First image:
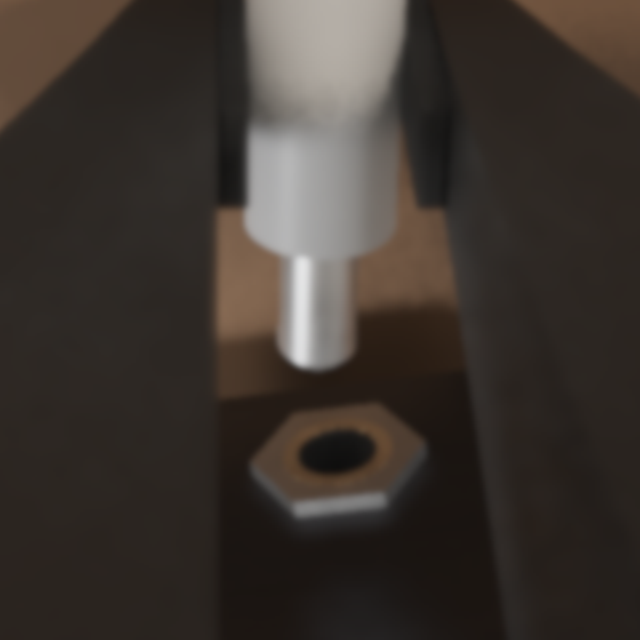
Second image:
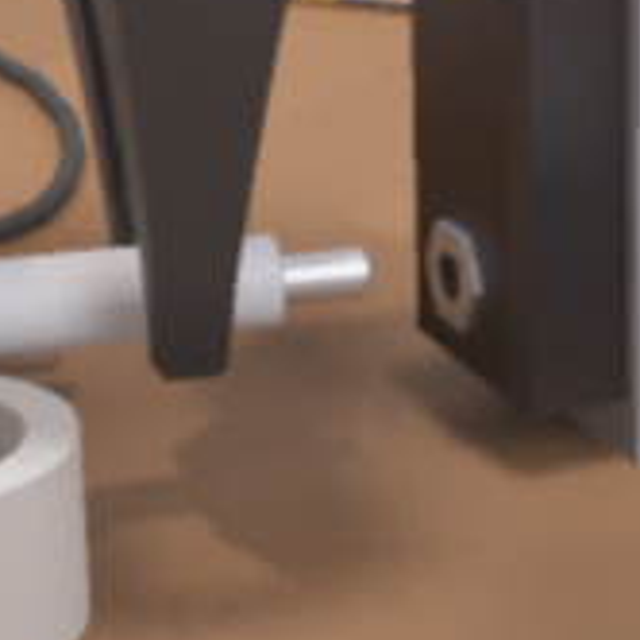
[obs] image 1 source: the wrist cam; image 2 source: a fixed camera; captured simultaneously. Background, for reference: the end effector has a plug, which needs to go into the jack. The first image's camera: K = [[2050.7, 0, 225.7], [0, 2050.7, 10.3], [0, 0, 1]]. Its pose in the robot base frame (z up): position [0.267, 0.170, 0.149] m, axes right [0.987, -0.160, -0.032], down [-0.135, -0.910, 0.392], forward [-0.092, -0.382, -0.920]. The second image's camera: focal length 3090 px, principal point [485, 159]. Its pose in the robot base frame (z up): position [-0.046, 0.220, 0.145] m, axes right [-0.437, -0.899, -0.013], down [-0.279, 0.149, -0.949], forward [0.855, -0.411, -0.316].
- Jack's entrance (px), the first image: [337, 451]
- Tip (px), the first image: [317, 353]
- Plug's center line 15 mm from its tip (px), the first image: [321, 170]
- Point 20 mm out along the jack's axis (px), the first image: [298, 219]
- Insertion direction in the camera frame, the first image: [0.16, 0.91, 0.38]
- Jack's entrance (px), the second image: [449, 277]
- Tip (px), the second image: [367, 272]
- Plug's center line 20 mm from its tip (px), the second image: [194, 289]
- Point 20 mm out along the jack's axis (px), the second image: [288, 306]
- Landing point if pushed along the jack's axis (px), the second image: [449, 257]
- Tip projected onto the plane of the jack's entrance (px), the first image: [336, 471]
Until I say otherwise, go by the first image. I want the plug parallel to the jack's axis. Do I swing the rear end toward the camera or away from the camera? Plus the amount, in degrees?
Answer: 2° away
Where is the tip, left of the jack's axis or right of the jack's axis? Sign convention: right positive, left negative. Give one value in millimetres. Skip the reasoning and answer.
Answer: 0
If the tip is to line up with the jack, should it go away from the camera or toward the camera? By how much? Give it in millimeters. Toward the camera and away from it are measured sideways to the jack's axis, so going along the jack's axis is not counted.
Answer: 2 mm away
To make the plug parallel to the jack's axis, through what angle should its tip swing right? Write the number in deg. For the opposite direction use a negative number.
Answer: 9
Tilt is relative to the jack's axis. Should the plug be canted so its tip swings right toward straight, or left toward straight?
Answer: Right
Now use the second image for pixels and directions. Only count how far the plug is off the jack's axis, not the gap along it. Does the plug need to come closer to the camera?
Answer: No.
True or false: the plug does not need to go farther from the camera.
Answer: False
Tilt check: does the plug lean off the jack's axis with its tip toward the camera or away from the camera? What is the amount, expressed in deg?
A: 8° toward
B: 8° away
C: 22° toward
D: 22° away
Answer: A
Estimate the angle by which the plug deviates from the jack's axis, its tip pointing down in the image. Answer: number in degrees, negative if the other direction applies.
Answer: 4
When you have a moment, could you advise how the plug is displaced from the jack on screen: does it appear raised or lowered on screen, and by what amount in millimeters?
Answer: Raised, 2 mm
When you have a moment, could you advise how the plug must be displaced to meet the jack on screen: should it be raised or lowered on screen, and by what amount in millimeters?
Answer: Lowered, 2 mm
